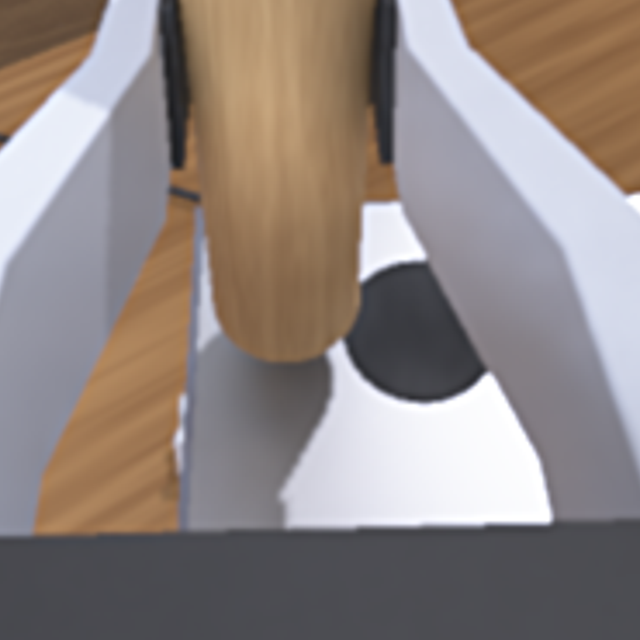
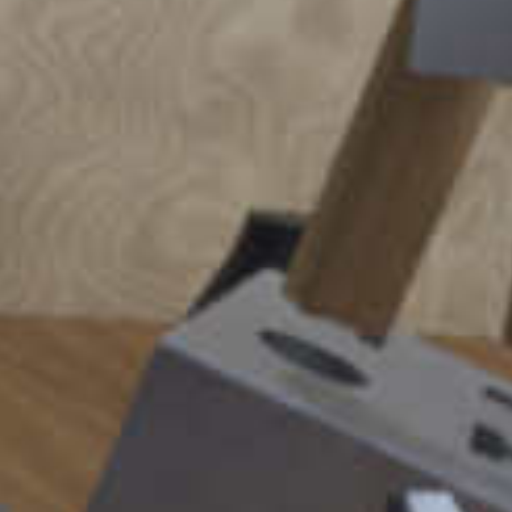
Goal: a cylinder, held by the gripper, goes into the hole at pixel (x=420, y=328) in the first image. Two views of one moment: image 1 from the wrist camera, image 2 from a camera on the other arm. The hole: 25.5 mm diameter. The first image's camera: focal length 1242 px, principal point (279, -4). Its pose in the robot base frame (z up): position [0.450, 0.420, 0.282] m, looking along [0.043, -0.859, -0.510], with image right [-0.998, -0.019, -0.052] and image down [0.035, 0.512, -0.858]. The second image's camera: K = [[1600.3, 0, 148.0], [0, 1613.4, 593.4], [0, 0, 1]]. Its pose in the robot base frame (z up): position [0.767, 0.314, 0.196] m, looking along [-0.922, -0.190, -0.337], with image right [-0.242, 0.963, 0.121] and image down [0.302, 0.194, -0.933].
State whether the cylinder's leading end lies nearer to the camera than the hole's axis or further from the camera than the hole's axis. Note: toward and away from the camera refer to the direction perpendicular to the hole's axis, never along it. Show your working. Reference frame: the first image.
The first image: tip at (285, 294), hole at (420, 328)
The second image: tip at (333, 313), hole at (313, 357)
Let g be the gap along the axis, d the offset away from the first image's camera, and s the offset to the right in the first image
s ≈ -21.0 mm
In the first image it looks 3.3 mm out along the axis: 0.47 g + 0.88 d + 0.09 s = 3.3
In the second image it looks 9.3 mm out along the axis: 0.98 g + 0.02 d + 0.21 s = 9.3
Solving: g = 14.0 mm, d = -1.6 mm
=> nearer

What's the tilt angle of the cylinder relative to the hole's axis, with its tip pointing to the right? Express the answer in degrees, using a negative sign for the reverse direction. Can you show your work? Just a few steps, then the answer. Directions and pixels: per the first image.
Tip at (285, 294)
50 mm back along its center line: (279, 76)
If it were straight, that would be at (264, 87)
The difference has a component of 15.1 px to the right
At about 8.07 px/mm, that's 15.1 / 8.07 = 1.9 mm
Its rear end leans asin(1.9 / 50) = 2° that way, so its tip points to the left
=> -2

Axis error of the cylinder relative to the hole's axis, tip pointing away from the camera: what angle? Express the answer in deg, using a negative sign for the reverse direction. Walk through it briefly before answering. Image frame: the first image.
If it were straight, the cylinder would be seen about 30° from end-on
It's seen about 32° from end-on
Its rear end leans 32 - 30 = 2° further from the camera, so its tip points nearer to the camera
=> -2

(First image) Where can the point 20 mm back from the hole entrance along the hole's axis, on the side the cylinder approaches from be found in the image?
(424, 263)

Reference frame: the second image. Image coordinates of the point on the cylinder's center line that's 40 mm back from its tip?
(421, 109)

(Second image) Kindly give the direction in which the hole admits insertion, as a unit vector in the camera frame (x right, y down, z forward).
[-0.38, 0.84, 0.38]

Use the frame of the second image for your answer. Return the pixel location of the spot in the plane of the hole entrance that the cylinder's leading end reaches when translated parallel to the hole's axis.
(303, 378)

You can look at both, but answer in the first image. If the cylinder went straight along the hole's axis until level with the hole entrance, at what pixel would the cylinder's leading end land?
(290, 339)
